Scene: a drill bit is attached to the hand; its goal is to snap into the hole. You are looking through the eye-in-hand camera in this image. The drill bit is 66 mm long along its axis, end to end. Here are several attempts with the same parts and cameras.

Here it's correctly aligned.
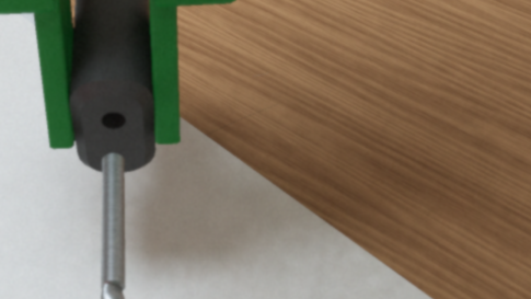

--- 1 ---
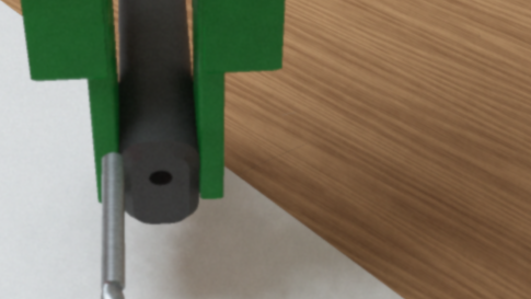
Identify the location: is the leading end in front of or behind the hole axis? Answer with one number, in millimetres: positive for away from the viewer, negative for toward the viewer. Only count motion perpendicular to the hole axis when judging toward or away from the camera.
-13.8
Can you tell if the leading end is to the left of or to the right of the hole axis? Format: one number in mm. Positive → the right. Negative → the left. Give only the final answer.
-9.6
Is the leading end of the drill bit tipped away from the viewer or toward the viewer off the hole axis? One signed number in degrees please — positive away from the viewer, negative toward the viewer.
0.0
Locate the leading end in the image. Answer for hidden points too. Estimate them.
(113, 158)
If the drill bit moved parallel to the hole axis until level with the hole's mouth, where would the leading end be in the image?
(113, 135)
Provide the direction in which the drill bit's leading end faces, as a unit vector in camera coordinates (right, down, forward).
[-0.01, -0.76, 0.66]

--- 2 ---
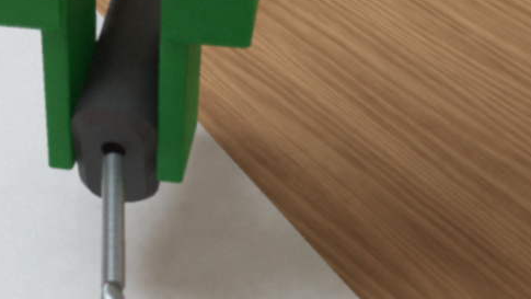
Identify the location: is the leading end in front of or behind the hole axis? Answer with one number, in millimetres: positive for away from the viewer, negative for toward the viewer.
1.7
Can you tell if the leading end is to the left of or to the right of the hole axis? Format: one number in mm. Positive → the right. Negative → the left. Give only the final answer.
0.5
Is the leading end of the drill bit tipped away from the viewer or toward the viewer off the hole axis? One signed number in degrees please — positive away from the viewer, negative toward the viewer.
3.5
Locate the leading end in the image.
(113, 159)
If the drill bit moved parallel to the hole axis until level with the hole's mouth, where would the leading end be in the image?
(114, 156)
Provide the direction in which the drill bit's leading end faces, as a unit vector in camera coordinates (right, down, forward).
[-0.01, -0.75, 0.66]

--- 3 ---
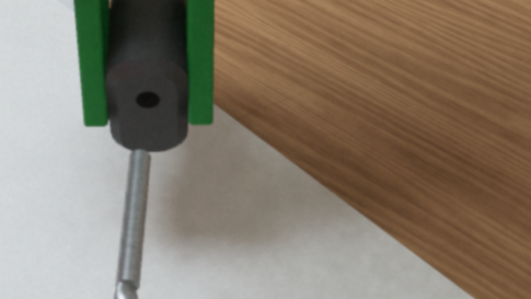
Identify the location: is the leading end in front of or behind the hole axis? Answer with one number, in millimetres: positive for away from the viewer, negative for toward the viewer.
-0.3
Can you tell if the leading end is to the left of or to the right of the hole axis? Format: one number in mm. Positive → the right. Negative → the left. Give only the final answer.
-1.4
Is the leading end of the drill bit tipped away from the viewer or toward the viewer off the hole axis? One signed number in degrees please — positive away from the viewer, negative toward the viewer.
-1.1
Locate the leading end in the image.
(140, 155)
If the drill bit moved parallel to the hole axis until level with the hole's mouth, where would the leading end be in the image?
(141, 98)
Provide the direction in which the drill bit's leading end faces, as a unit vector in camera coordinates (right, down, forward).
[0.09, -0.77, 0.63]

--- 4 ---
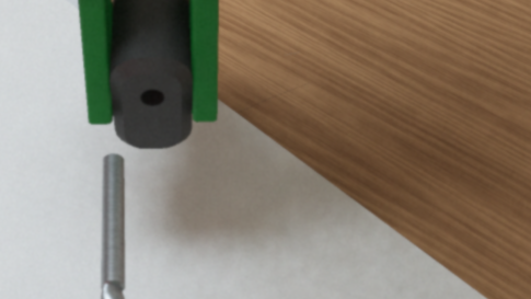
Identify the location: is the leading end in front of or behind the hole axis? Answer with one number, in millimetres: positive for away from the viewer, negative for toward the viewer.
0.8
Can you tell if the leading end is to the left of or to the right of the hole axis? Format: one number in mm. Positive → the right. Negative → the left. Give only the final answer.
-7.7
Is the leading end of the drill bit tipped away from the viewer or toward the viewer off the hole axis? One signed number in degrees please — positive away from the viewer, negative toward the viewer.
1.7
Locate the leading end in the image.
(113, 159)
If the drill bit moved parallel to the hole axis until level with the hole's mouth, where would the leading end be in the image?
(115, 99)
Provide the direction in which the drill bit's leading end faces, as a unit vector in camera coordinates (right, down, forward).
[-0.01, -0.75, 0.66]

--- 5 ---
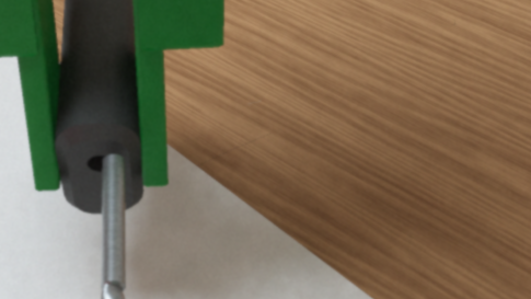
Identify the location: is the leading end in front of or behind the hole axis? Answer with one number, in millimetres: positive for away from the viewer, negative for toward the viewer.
-2.9
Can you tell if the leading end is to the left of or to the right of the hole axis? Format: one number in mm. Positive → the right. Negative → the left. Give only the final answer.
2.8
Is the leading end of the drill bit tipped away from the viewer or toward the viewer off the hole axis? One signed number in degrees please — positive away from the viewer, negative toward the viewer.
0.4
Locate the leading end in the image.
(113, 159)
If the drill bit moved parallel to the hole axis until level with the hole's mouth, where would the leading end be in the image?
(113, 154)
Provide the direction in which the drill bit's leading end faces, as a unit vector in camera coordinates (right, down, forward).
[-0.01, -0.75, 0.66]

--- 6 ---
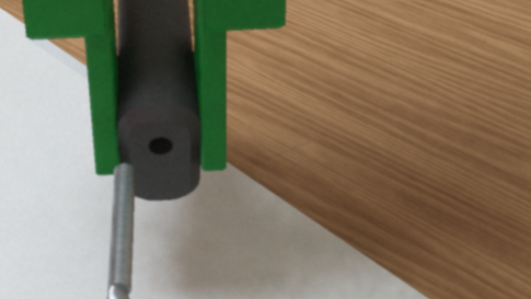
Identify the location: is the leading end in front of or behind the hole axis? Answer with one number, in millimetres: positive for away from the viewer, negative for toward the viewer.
-0.3
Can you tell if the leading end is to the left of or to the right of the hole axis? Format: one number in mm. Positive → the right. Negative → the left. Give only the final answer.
-7.3
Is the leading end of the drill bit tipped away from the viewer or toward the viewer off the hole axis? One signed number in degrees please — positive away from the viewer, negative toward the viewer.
0.1
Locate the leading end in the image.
(125, 169)
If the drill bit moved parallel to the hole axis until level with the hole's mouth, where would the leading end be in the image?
(124, 146)
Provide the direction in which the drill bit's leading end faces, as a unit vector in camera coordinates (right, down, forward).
[0.03, -0.70, 0.71]

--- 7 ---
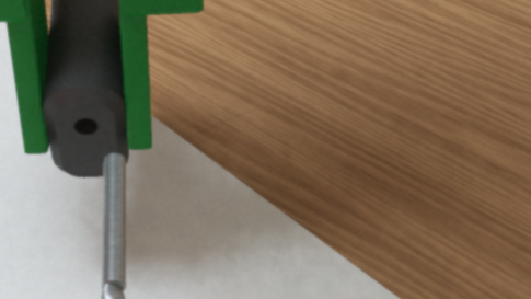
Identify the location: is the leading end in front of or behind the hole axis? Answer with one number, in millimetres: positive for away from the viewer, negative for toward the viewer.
-3.9
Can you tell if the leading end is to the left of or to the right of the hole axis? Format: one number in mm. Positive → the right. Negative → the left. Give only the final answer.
5.9
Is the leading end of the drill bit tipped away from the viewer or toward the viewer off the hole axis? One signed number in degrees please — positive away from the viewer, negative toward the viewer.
-0.1
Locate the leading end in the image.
(114, 158)
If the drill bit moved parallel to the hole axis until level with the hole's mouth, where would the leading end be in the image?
(114, 114)
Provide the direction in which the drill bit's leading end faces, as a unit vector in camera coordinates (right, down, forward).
[0.00, -0.75, 0.66]
